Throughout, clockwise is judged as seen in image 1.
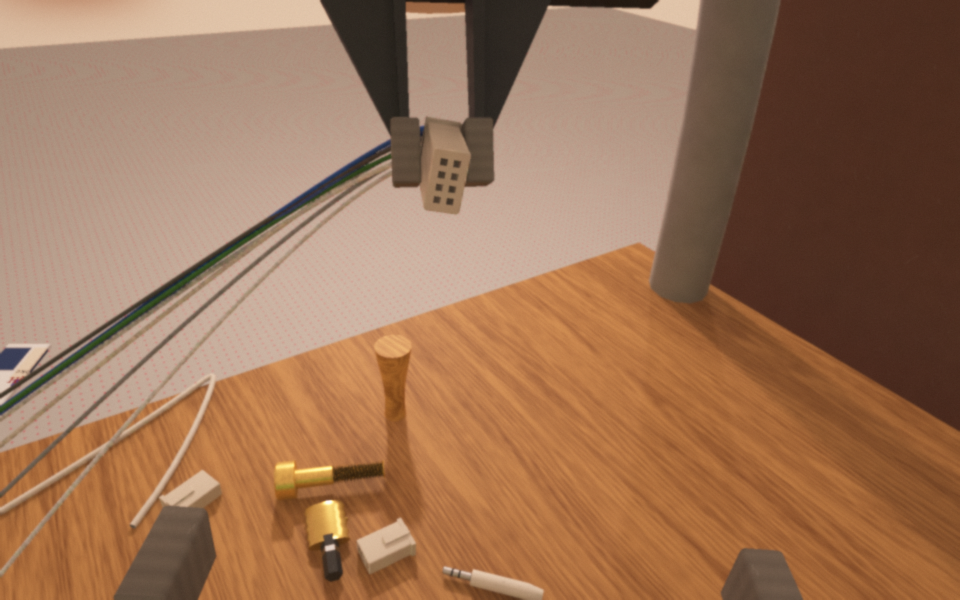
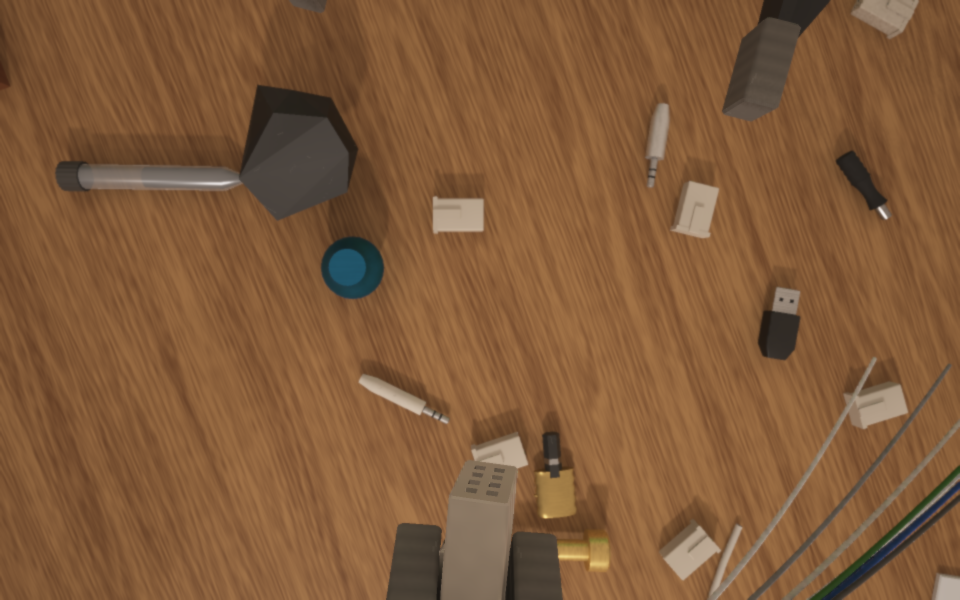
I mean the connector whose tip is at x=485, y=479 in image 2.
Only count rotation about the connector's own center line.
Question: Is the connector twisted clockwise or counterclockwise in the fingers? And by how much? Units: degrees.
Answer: 10° clockwise
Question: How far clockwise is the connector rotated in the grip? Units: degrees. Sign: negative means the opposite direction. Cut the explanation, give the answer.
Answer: 10
